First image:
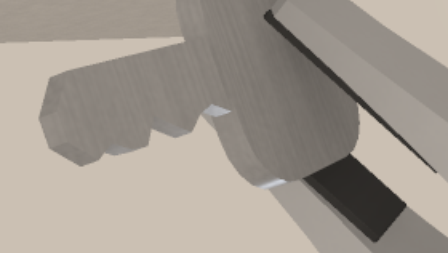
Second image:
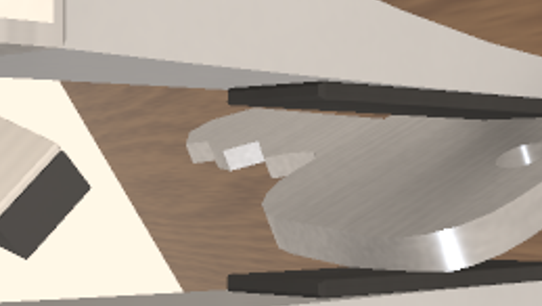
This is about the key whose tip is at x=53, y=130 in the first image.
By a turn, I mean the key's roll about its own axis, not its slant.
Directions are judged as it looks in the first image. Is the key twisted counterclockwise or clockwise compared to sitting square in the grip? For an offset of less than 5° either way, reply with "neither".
clockwise
